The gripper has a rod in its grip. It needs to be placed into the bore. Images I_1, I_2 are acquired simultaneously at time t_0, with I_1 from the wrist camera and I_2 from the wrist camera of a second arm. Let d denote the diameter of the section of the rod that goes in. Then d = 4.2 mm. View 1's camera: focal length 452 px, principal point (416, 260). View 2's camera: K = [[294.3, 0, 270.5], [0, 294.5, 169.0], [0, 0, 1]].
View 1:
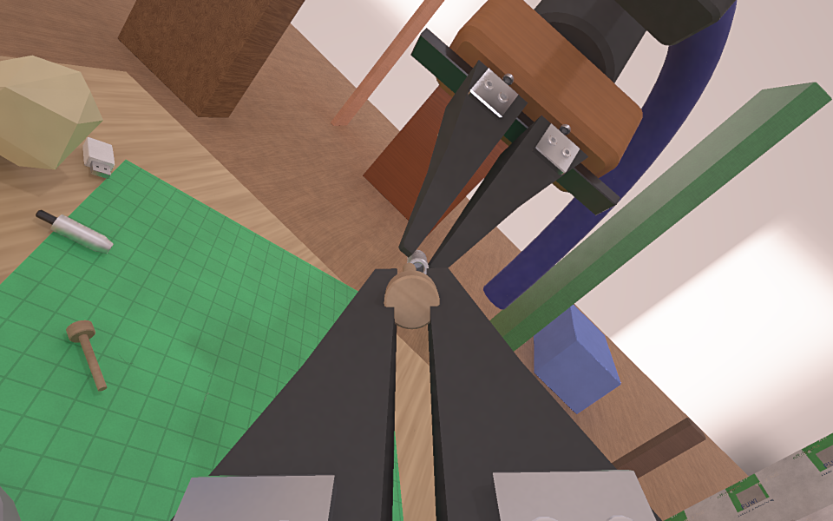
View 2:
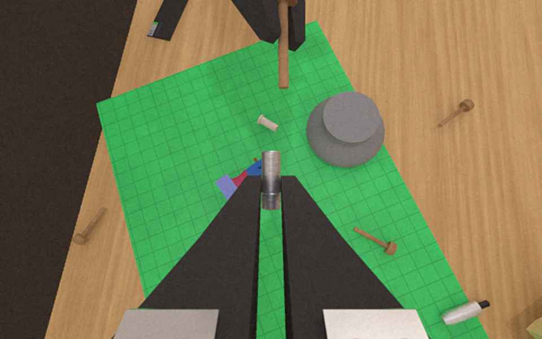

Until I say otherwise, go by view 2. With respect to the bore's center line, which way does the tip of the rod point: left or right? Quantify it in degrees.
Right, 1°

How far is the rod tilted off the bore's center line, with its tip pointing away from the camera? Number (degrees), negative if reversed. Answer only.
+1

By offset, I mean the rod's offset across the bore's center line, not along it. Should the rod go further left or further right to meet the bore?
left

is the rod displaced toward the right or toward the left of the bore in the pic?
toward the right

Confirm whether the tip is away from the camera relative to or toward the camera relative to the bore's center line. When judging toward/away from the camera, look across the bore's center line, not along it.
Toward

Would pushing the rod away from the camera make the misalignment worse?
No

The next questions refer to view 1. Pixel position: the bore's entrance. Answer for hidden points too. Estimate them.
(417, 269)

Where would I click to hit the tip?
(409, 269)

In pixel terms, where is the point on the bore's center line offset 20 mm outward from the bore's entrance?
(418, 280)

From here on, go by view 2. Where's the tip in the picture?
(283, 87)

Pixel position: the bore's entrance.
(270, 151)

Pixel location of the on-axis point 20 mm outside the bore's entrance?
(270, 103)

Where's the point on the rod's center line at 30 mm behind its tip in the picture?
(282, 13)

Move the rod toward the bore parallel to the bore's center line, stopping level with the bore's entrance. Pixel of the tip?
(283, 151)

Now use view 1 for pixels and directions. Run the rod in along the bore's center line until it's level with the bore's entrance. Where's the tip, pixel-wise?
(409, 256)
